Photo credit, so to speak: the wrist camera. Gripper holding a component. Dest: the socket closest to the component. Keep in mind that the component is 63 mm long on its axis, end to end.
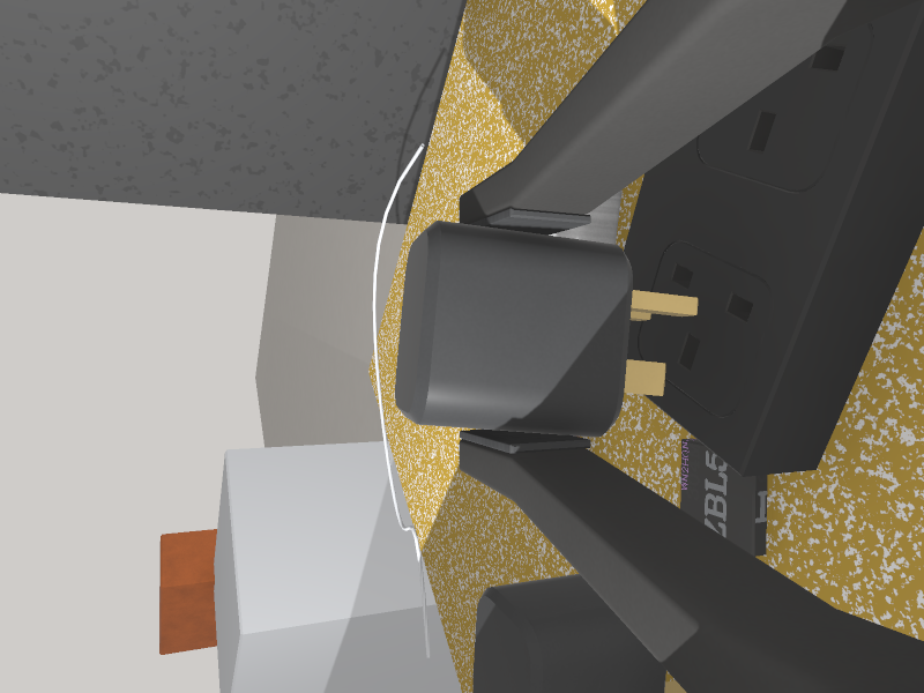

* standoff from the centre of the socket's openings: 13.4 mm
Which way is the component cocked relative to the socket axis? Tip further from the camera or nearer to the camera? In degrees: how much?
11.5° nearer
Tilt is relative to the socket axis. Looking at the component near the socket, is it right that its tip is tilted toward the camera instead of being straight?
Yes
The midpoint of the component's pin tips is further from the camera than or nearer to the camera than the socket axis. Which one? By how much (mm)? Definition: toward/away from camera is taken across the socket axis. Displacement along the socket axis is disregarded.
3.6 mm nearer
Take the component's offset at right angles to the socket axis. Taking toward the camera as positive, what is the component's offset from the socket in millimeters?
3.6 mm
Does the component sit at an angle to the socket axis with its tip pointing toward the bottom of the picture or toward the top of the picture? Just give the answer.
down
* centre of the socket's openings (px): (697, 325)
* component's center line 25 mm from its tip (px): (568, 339)
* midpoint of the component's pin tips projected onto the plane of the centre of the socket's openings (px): (706, 349)
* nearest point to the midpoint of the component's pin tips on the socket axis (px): (655, 324)
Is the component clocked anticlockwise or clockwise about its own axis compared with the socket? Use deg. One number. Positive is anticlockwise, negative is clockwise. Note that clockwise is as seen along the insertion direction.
+25.1
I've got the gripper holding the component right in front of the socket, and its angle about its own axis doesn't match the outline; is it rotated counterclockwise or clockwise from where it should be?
It's rotated 25.1° counterclockwise from where it should be.
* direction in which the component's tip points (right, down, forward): [0.97, 0.09, 0.21]
